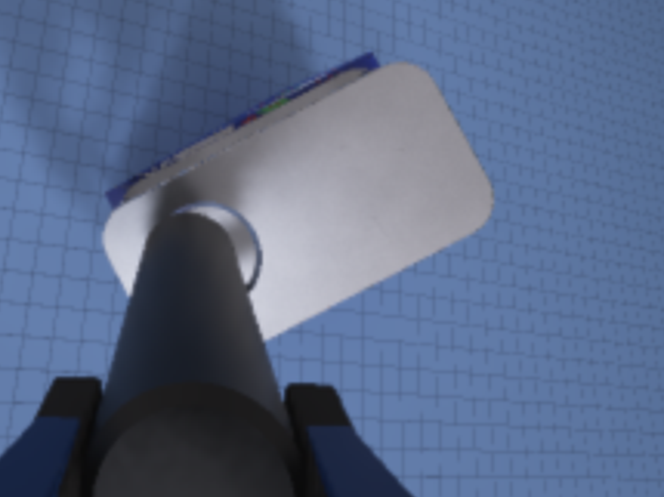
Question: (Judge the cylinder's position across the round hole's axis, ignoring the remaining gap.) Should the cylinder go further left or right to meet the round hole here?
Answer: right
